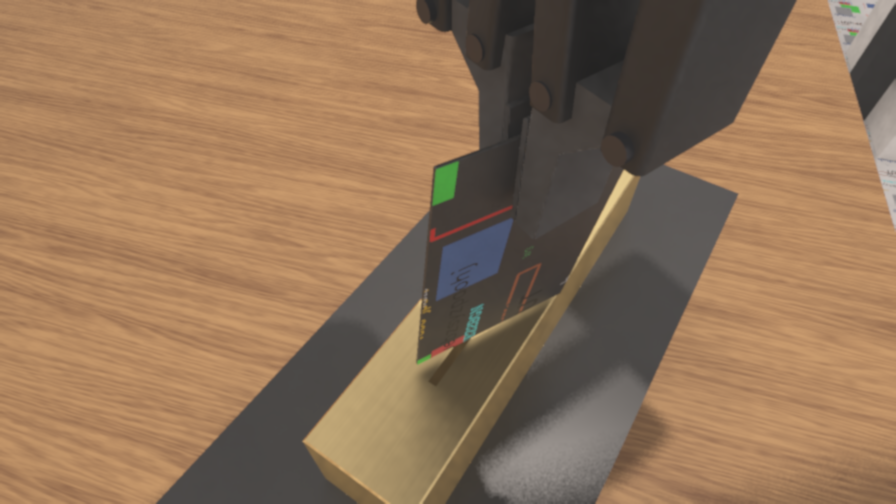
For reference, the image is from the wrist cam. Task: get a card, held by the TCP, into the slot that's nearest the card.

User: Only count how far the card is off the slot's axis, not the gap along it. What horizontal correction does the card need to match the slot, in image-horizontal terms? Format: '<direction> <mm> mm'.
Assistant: left 4 mm

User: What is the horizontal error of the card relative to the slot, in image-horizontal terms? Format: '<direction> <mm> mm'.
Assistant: right 4 mm

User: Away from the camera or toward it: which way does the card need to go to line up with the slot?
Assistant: away

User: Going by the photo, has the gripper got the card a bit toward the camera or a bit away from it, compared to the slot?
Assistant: A bit toward the camera, 4 mm.

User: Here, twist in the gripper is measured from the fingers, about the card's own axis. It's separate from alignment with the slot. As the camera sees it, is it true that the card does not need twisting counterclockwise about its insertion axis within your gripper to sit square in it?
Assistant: No

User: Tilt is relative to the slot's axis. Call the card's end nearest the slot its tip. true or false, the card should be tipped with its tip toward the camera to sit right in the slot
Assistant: true

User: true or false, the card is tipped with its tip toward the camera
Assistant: false

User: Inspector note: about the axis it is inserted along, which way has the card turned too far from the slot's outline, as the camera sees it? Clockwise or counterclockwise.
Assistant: clockwise

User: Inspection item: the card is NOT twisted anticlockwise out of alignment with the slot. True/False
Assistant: True

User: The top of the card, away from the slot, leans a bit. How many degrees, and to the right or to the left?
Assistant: 5.7° to the right

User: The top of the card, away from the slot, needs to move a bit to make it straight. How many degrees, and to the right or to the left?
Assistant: 5.7° to the left

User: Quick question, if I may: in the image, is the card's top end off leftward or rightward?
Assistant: It is off 5.7° rightward.
